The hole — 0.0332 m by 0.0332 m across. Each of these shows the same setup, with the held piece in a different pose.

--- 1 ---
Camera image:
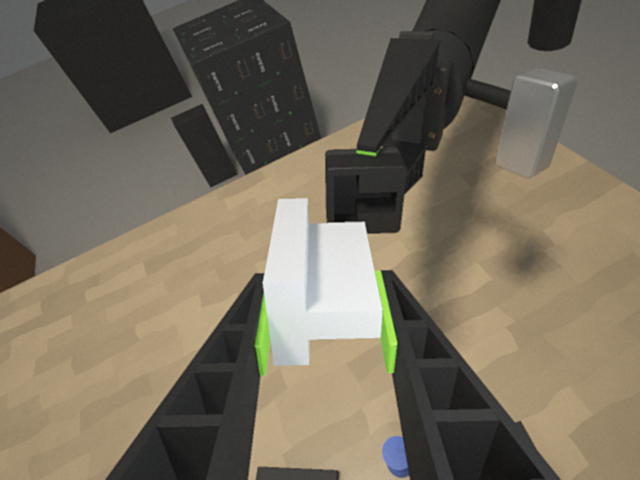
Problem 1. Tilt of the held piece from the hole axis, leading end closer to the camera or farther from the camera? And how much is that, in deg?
4° farther

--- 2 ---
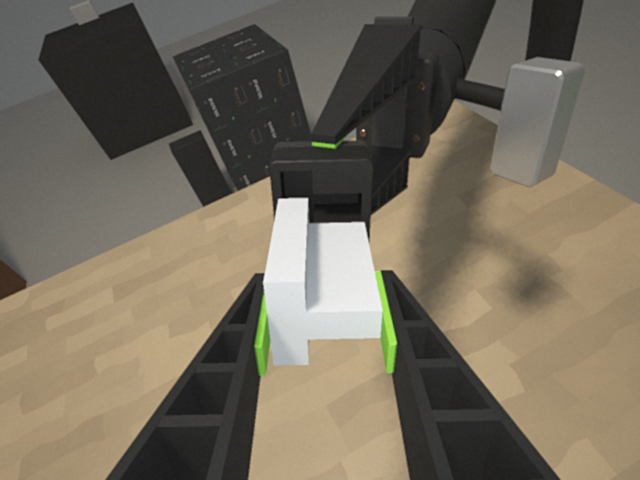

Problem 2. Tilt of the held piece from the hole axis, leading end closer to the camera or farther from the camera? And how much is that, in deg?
0°

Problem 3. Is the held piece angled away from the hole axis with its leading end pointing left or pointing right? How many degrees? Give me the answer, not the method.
0°

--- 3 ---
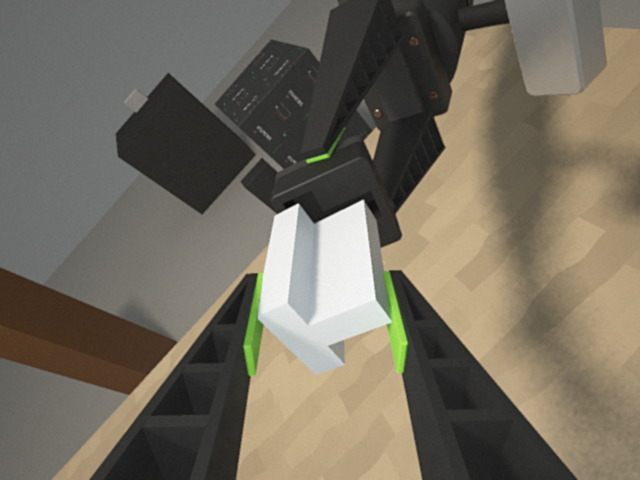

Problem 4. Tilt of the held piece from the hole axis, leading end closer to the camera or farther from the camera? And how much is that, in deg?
4° closer

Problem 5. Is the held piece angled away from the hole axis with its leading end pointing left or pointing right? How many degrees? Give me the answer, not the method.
1° right

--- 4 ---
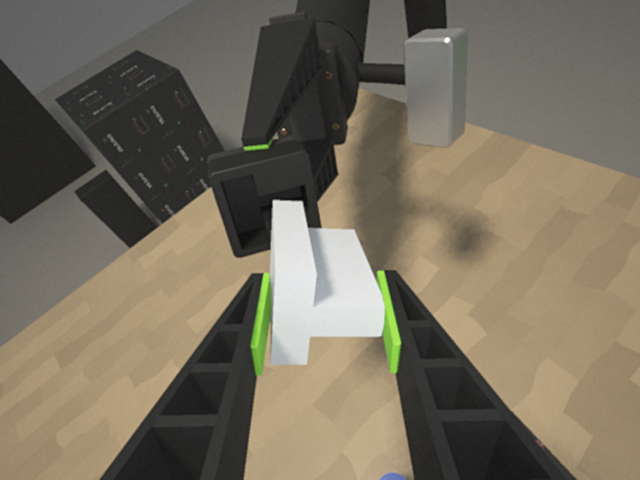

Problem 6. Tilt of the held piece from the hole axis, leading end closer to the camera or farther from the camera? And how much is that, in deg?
5° farther

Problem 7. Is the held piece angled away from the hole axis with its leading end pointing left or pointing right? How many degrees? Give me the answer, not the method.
8° right

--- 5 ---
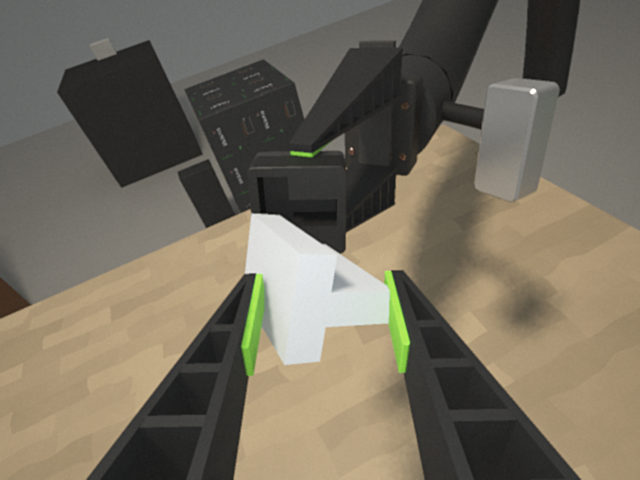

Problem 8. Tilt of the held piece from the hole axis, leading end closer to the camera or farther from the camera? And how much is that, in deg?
15° farther

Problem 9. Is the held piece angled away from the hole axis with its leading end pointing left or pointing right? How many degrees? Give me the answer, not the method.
22° left

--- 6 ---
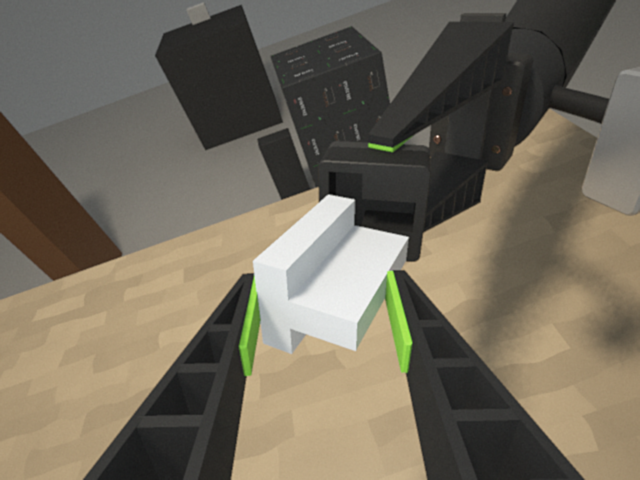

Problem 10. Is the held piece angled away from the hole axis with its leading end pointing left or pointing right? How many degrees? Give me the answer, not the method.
14° right

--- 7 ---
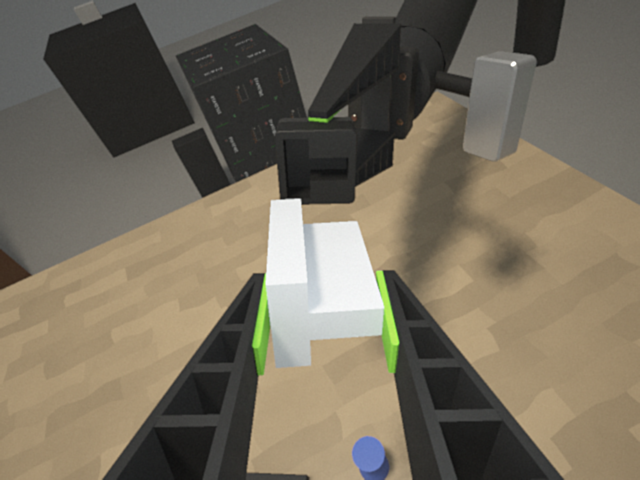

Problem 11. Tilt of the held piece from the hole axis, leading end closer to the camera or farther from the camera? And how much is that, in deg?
0°

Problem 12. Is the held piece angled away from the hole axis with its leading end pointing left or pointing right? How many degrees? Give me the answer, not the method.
4° left
